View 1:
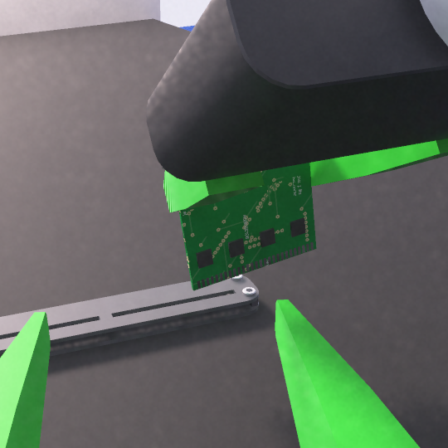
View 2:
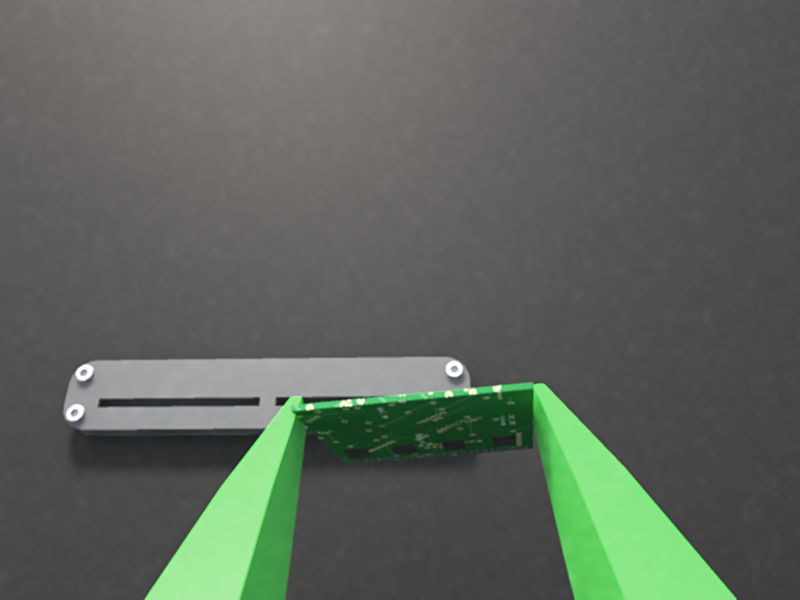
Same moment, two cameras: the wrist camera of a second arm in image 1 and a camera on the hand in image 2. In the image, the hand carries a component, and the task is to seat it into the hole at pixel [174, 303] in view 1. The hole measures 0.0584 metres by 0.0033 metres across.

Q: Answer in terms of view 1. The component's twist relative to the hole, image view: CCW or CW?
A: CCW
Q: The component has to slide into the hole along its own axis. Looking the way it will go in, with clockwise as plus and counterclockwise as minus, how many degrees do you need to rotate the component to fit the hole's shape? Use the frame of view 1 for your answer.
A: +2.5°
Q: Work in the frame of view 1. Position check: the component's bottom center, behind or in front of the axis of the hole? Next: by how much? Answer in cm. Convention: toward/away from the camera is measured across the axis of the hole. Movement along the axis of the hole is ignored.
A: In front, 1.37 cm
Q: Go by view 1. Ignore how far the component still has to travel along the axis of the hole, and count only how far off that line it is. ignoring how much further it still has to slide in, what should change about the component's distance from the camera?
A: make it farther
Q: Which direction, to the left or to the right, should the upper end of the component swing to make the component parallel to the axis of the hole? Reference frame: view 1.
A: Right
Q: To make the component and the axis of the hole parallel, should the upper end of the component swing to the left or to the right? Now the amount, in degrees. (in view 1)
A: Right, 6.9 deg
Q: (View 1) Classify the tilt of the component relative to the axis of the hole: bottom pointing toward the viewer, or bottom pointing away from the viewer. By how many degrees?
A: Away, 3.0 deg
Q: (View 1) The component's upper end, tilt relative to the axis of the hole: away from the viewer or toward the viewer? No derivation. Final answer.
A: Toward
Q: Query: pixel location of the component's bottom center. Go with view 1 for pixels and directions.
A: [255, 268]
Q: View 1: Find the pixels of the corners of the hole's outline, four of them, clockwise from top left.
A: [111, 313], [233, 289], [236, 293], [113, 317]
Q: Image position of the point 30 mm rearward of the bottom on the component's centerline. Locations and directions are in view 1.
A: [247, 204]
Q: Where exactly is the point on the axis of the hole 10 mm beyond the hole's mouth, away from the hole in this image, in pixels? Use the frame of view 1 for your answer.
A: [174, 283]
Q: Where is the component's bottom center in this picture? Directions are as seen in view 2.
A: [437, 454]
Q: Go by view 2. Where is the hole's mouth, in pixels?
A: [357, 400]
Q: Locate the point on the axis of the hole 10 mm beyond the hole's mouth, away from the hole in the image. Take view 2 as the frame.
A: [354, 391]
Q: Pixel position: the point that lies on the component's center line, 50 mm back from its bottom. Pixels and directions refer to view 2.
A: [412, 403]
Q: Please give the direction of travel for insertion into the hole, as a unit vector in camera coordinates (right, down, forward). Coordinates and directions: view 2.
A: [0.04, 0.45, 0.89]
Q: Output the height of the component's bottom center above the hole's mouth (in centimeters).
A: 2.50 cm
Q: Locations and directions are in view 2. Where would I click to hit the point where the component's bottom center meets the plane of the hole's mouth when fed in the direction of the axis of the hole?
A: [436, 472]
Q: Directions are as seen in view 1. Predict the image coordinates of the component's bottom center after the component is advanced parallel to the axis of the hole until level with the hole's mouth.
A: [254, 320]
